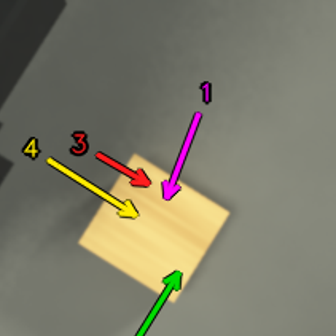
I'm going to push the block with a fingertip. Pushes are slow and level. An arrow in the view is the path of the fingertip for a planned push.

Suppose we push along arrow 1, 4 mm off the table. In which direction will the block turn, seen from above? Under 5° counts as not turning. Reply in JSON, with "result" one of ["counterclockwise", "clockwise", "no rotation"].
{"result": "no rotation"}

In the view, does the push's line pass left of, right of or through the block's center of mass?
Through it

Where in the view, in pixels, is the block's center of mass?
(156, 228)

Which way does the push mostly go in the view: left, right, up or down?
down

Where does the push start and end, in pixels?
From (198, 114) to (167, 197)
